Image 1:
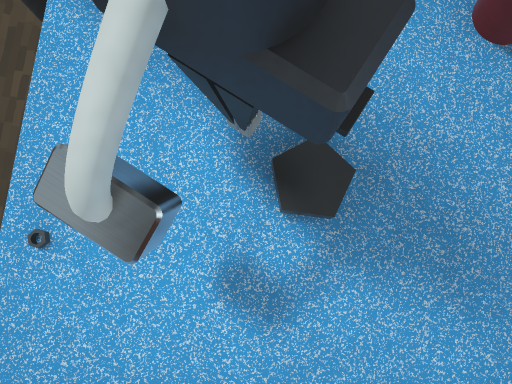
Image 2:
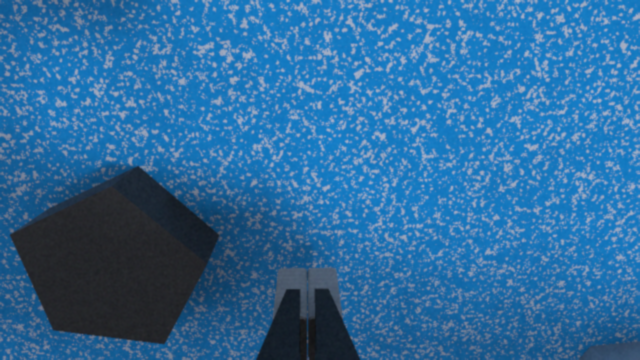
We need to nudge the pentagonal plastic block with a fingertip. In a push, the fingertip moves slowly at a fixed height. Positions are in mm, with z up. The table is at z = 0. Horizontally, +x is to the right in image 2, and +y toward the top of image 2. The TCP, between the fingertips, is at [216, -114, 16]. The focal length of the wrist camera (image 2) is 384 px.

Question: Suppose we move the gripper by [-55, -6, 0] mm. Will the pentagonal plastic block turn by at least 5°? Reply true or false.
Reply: true
